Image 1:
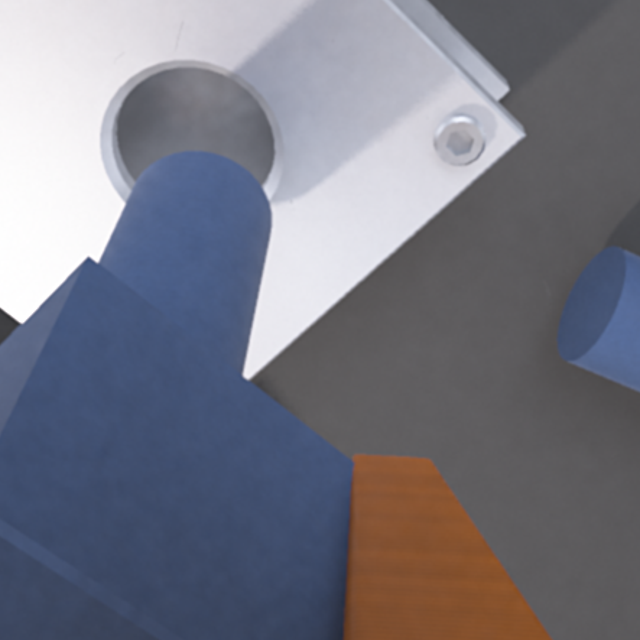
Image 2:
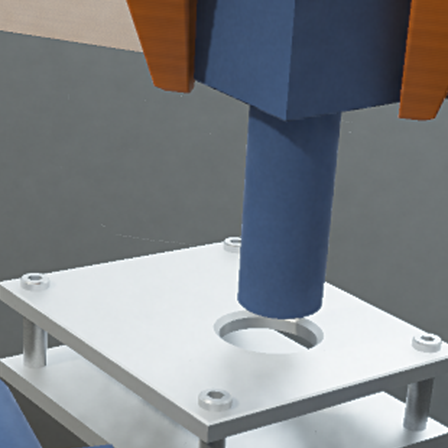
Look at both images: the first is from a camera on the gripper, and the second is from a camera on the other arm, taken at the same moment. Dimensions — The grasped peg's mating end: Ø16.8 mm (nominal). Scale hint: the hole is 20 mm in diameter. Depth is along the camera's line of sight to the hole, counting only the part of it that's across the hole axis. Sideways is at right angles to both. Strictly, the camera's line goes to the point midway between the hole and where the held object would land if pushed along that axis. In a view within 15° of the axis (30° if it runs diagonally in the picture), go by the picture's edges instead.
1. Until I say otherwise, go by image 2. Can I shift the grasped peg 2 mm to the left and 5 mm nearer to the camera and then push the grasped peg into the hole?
Not yet. That move goes the wrong way. Swing the grasped peg's back end 3° further from the camera, pivoting on its tip. Move the grasped peg 2 mm to the left and 5 mm further from the camera. Then guide it straight in.
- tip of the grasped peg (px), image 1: (200, 217)
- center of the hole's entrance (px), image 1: (191, 151)
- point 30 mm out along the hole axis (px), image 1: (141, 263)
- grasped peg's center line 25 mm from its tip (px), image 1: (159, 340)
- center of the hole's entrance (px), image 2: (268, 330)
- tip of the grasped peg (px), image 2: (279, 300)
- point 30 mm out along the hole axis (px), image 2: (281, 186)
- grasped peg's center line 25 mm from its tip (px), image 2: (289, 178)
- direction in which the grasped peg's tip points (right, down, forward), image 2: [-0.08, 0.87, 0.49]
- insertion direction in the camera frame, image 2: [-0.09, 0.89, 0.44]
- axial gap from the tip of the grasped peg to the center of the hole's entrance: 9 mm
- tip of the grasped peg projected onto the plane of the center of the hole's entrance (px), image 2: (276, 341)
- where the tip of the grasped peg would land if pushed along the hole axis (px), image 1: (210, 188)

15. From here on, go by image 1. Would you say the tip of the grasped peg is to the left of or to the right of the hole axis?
right

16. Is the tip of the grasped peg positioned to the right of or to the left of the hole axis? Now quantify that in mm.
4 mm right
